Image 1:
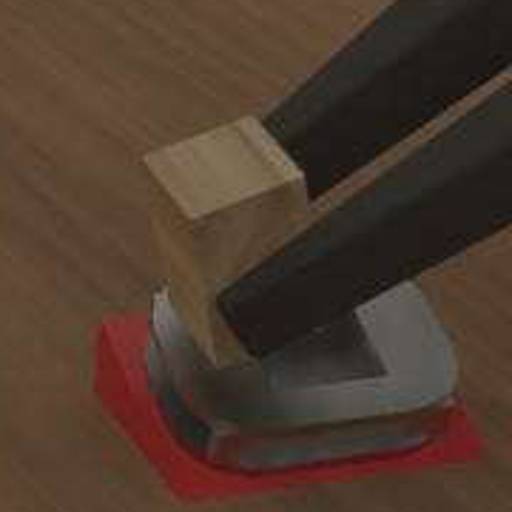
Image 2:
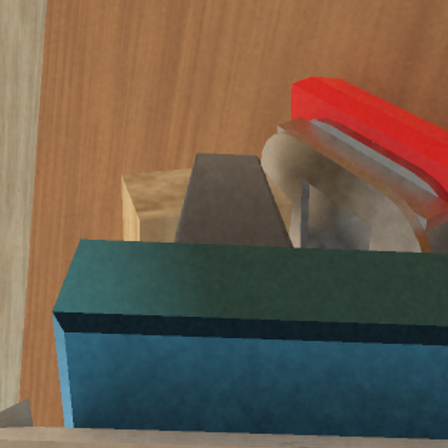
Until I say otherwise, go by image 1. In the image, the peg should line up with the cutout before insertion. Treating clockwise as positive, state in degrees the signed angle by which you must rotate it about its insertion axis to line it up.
+5°

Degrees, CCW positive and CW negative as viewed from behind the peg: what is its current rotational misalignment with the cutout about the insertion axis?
5°

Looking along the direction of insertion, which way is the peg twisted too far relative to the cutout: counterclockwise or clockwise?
counterclockwise

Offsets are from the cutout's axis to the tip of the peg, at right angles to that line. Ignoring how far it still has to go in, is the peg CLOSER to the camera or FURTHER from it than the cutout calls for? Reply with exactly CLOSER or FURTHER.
CLOSER

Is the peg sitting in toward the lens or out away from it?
in

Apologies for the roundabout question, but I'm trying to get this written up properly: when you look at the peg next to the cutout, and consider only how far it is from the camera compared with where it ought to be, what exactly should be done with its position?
Move it farther from the camera

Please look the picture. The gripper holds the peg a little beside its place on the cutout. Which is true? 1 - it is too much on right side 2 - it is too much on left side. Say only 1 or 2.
2

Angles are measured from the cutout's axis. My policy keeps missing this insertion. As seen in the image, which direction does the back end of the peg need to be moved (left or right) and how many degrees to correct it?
Right, 18 degrees

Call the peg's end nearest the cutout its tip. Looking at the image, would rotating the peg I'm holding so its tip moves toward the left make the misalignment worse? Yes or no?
No
